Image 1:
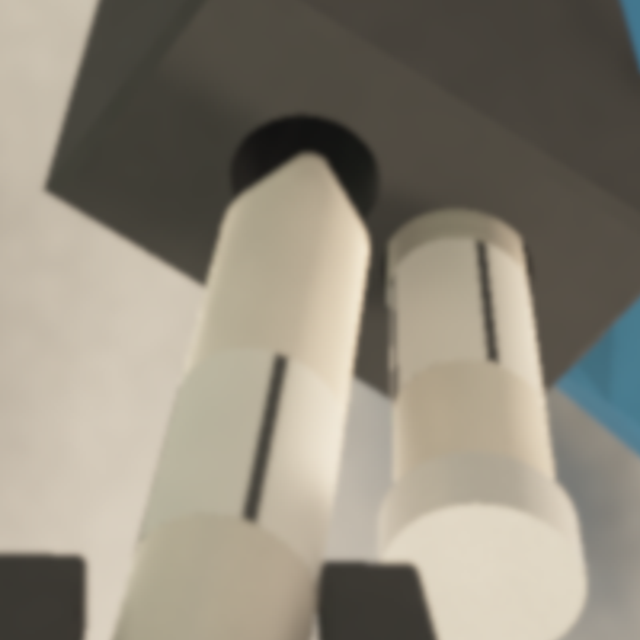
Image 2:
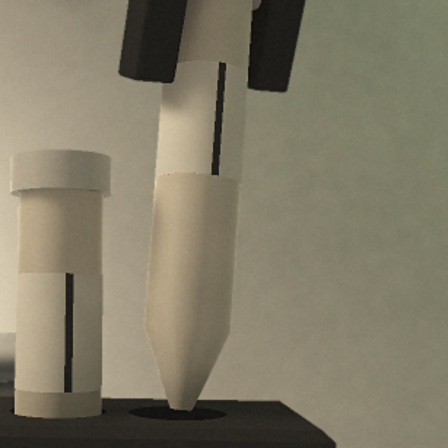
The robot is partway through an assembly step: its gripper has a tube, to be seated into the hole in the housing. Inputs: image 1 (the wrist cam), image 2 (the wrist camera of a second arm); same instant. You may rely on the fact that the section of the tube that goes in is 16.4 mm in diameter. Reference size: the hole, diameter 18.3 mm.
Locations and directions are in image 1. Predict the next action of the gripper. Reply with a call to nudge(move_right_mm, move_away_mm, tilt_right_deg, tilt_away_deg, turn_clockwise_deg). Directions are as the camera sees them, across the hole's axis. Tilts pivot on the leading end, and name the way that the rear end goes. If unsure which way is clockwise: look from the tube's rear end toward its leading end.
nudge(-0.6, 2.2, 5, 0, 0)

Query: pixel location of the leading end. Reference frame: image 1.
[309, 169]

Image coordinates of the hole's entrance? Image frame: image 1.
[304, 178]

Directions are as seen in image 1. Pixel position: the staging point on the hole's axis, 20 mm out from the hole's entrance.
[299, 283]

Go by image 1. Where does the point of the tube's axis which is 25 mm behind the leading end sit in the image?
[282, 300]

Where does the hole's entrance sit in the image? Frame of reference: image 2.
[176, 412]

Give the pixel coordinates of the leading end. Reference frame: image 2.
[181, 409]

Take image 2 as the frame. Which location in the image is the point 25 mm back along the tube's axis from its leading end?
[190, 275]

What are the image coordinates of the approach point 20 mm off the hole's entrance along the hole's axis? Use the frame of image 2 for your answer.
[177, 306]

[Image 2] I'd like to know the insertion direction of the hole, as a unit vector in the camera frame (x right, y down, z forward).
[-0.01, 1.00, -0.09]

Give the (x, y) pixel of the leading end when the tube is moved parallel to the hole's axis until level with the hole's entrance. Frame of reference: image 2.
[181, 414]

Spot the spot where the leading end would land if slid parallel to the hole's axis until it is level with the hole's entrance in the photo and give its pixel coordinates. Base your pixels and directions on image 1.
[310, 164]
